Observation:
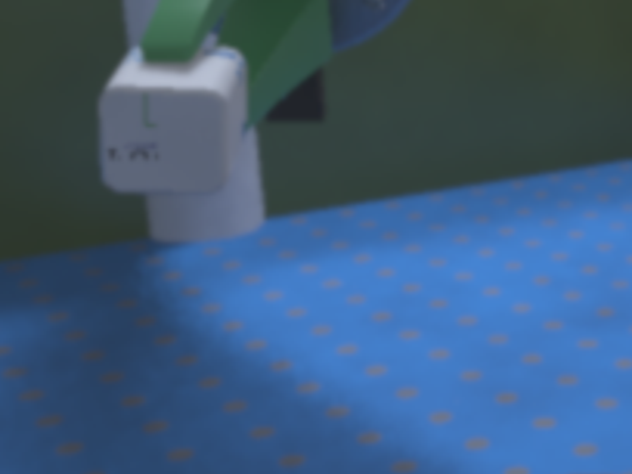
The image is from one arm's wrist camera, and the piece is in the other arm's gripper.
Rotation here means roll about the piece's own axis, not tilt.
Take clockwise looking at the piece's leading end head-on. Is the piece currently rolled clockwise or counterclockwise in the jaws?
clockwise

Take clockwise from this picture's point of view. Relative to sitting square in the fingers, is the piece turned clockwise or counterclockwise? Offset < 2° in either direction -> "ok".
clockwise
